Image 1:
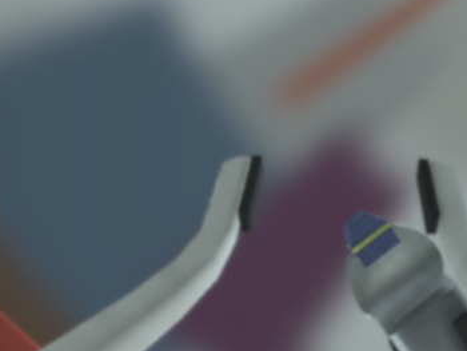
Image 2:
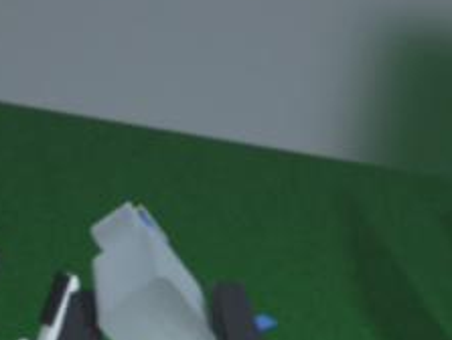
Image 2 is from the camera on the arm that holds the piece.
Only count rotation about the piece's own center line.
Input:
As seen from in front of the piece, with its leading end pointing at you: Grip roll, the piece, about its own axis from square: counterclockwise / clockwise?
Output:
clockwise

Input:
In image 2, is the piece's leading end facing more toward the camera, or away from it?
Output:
away
